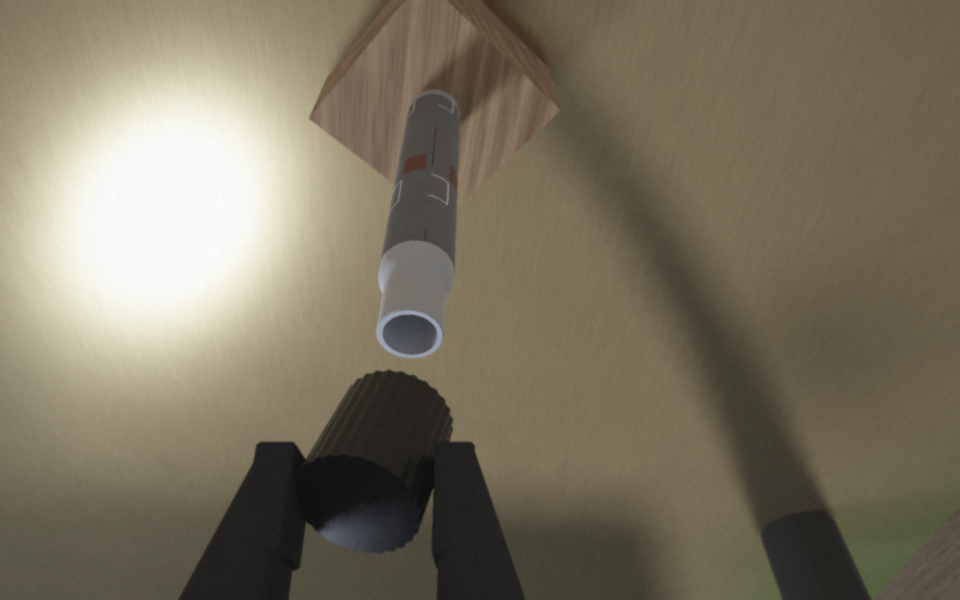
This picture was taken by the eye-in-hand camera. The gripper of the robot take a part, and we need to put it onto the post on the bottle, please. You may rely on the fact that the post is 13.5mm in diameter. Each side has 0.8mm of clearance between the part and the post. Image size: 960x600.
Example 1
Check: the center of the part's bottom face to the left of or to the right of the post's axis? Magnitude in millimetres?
0.6 mm left
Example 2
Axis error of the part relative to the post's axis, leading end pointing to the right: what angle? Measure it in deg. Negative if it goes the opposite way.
13
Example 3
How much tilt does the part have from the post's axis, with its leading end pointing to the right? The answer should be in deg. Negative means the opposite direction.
13
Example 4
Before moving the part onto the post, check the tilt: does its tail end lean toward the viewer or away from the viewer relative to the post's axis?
Toward
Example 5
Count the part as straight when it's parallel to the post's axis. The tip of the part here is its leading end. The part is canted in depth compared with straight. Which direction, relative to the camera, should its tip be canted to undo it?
Toward the camera
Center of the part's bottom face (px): (398, 416)
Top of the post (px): (410, 335)
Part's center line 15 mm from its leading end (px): (369, 476)
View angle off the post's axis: 43°
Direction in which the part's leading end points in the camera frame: [0.20, -0.47, 0.86]
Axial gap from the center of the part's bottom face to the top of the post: 21.2 mm
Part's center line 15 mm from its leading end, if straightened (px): (389, 490)
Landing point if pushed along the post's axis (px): (407, 334)
